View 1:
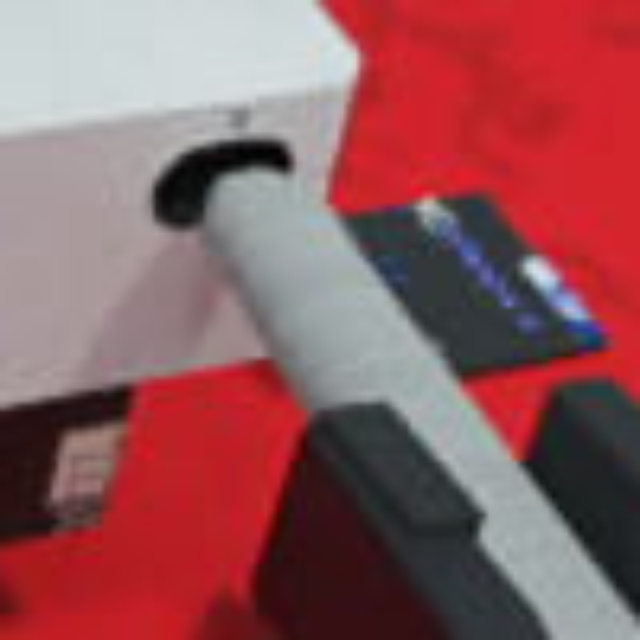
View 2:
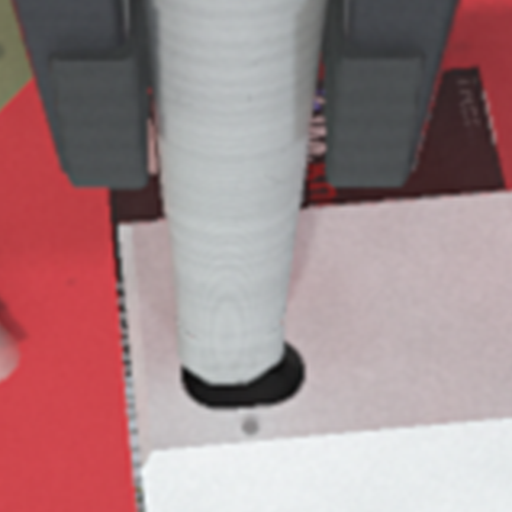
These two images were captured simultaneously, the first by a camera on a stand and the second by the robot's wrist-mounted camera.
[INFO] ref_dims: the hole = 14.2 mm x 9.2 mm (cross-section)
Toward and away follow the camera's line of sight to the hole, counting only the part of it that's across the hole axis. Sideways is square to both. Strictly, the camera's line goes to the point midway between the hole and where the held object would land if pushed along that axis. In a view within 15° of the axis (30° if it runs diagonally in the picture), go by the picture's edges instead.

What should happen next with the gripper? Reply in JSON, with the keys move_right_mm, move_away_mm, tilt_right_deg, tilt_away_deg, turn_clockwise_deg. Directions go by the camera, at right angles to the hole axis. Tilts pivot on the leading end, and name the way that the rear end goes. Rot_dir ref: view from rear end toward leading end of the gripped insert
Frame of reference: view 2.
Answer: {"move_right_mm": 1.6, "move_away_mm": 0.1, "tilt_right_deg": -1, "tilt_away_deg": -4, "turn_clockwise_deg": 1}
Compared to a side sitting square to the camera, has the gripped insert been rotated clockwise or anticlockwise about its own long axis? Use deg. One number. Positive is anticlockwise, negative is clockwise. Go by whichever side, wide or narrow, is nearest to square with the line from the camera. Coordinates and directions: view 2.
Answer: 7
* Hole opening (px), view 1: [222, 183]
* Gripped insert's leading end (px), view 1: [241, 188]
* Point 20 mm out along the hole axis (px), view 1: [324, 319]
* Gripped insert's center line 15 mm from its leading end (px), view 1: [312, 297]
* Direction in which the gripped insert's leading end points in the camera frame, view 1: [-0.43, -0.67, 0.61]
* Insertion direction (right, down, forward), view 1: [-0.46, -0.62, 0.64]
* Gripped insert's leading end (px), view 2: [229, 368]
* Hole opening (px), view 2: [243, 373]
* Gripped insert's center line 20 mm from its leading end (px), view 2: [231, 244]
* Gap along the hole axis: 1.0 mm
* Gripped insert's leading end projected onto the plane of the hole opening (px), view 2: [229, 374]
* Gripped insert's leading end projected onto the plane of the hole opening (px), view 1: [236, 181]
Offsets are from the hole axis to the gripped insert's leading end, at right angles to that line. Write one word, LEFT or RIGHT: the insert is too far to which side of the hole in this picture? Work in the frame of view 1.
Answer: RIGHT
